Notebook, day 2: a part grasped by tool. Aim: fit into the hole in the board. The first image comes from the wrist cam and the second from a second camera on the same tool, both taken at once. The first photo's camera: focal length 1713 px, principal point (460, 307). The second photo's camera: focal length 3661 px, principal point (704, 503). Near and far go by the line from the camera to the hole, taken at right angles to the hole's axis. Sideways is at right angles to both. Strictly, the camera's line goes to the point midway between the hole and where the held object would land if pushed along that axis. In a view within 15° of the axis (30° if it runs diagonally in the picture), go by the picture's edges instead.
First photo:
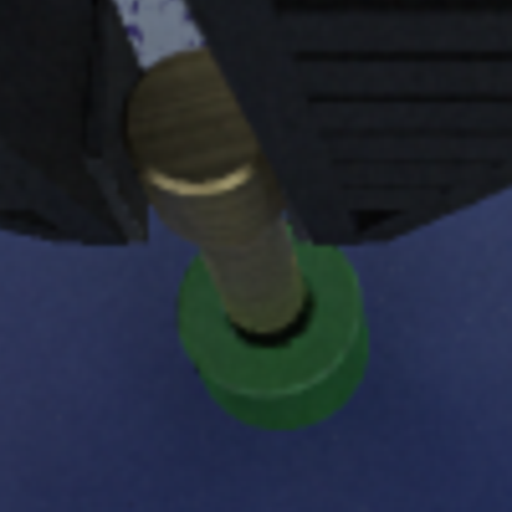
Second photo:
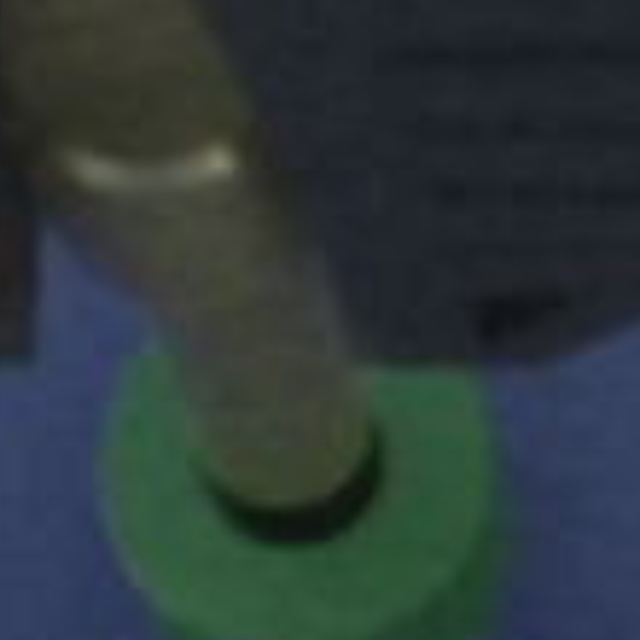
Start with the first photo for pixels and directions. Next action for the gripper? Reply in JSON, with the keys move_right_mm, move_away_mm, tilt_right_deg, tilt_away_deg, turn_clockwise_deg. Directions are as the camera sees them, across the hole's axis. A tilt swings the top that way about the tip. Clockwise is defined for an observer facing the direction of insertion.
{"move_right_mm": 0.0, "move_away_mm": 0.1, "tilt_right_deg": 0, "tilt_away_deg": 0, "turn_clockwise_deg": 0}
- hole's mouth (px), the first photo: (268, 305)
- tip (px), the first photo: (263, 292)
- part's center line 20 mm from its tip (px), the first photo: (228, 197)
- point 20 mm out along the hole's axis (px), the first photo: (236, 214)
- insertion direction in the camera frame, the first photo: [0.00, 0.30, 0.95]
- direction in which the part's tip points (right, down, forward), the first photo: [0.00, 0.30, 0.96]
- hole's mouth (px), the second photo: (293, 458)
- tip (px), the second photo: (282, 423)
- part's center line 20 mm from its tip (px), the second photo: (210, 208)
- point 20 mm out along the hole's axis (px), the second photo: (224, 258)
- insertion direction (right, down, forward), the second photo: [0.00, 0.30, 0.95]
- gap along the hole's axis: 4 mm
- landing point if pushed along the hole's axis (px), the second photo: (293, 455)
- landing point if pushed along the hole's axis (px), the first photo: (268, 307)
